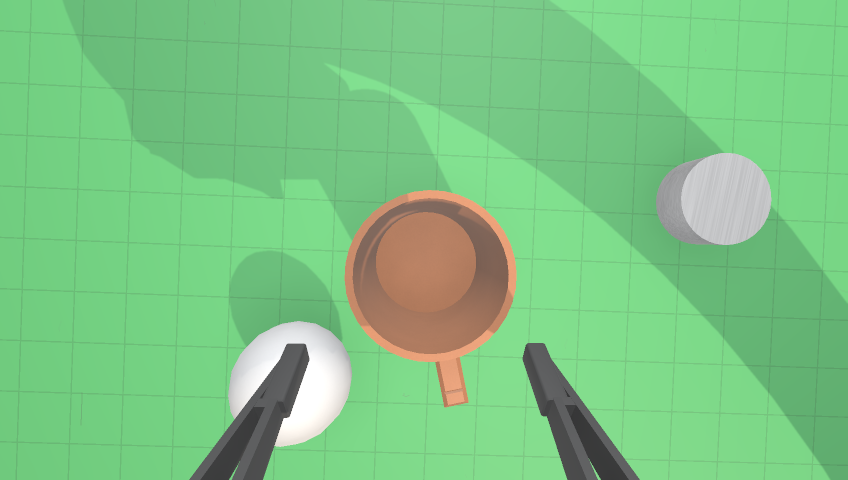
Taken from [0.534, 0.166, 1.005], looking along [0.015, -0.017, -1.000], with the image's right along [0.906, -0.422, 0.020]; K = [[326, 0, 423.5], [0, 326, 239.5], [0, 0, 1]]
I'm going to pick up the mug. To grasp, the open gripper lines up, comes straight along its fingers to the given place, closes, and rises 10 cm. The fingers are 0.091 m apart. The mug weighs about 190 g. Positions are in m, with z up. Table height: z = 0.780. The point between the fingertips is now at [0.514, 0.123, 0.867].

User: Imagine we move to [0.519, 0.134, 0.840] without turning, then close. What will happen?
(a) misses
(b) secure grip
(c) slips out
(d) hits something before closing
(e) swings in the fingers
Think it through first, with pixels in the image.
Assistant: Open fingertips: [327, 308] and [506, 308]
Their height above the table: 0.060 m
Way in: clear.
The fingers overlap it by 0.029 m from their tips.
Width at the pads: 0.065 m
Once gripped, the pads press on it about 30° from head-on.
Weight: about 190 g
Center of mass: [429, 276]
The pads can hold that.
Answer: b

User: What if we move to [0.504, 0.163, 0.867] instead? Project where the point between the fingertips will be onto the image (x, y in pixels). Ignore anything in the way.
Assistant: [356, 275]

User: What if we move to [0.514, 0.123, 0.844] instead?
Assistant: [416, 334]

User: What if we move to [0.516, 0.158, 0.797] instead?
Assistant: [396, 261]

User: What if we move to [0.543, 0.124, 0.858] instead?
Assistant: [475, 312]
